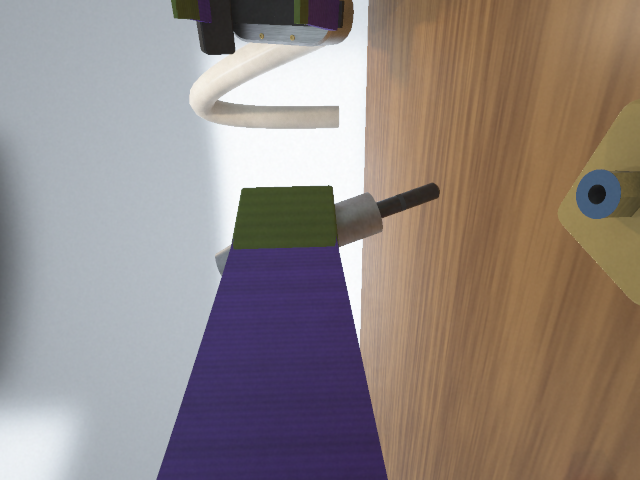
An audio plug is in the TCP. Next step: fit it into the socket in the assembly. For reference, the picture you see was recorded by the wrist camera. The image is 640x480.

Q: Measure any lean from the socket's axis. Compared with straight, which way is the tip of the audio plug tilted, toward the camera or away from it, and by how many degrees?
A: Away from the camera, 4°

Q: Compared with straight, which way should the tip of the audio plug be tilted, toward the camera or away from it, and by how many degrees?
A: Toward the camera, 4°

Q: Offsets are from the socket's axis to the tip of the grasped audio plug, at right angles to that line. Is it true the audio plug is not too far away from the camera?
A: No

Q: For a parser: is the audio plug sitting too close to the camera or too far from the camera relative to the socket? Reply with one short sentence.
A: It is too far from the camera.

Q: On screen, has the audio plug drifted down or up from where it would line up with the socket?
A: Up

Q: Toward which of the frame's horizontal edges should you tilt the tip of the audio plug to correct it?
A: Toward the bottom edge
